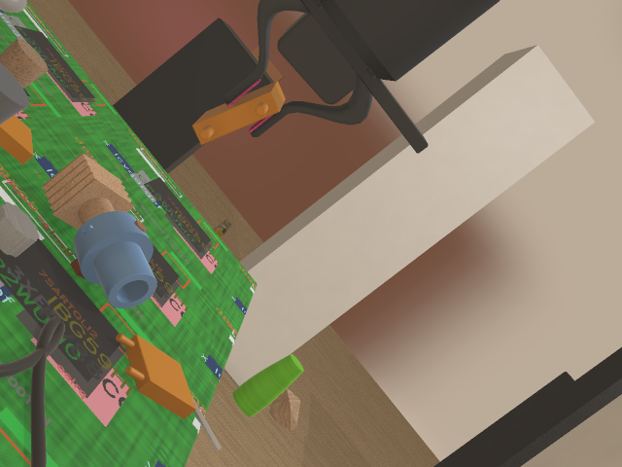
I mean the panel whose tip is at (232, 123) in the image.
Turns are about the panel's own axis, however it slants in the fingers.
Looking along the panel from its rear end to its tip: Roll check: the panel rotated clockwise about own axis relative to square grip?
No
